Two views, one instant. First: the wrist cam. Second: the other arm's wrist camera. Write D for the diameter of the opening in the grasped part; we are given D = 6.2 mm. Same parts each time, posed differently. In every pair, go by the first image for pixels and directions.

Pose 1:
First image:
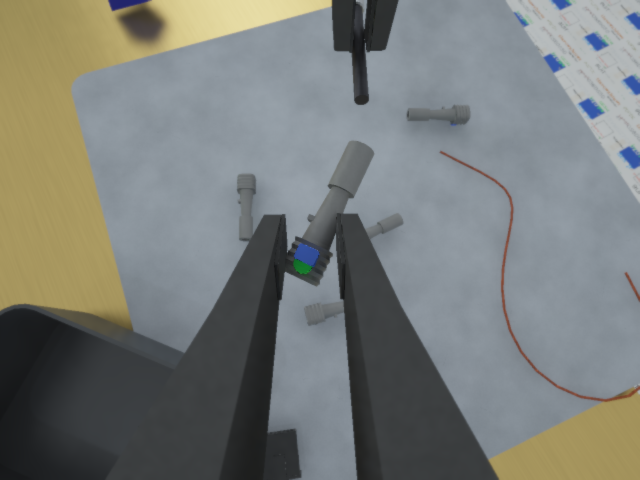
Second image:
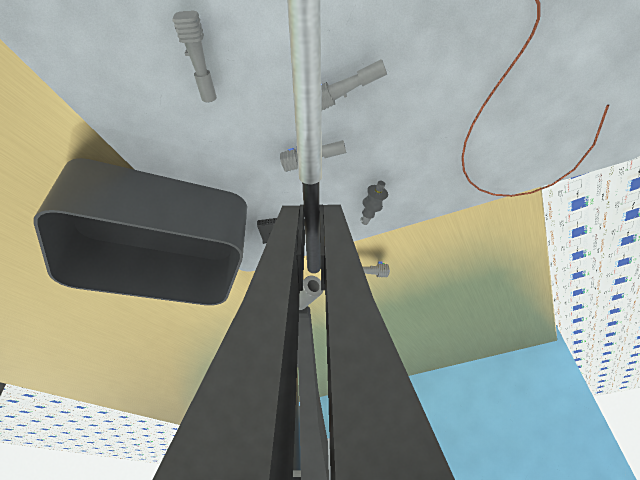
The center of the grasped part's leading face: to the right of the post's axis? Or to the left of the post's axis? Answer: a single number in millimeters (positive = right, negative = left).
-1

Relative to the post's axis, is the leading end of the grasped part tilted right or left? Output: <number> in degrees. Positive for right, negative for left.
+28

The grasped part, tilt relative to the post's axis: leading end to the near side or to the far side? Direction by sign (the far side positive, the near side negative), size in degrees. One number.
-8

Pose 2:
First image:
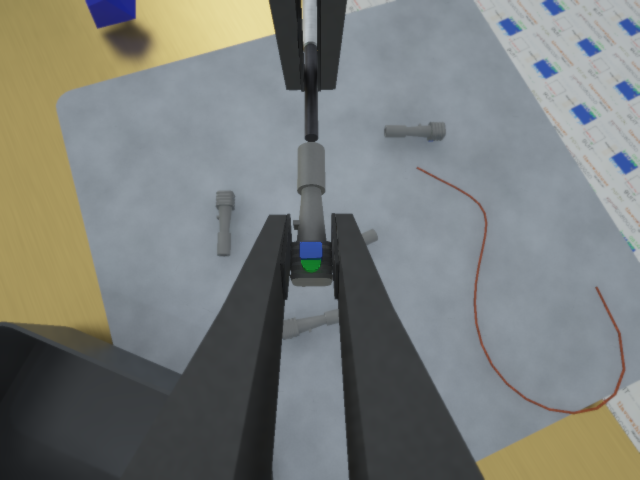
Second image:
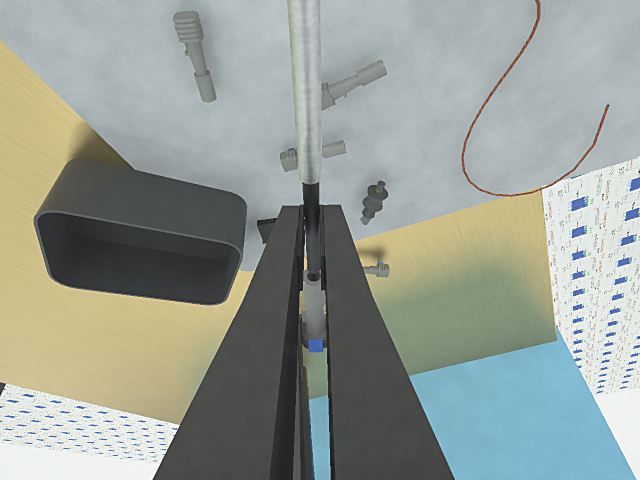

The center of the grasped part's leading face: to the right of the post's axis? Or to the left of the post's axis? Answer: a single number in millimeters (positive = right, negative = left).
0

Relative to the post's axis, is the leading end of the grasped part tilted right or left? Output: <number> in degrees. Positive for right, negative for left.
0

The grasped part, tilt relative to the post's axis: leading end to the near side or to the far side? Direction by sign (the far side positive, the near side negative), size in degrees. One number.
0
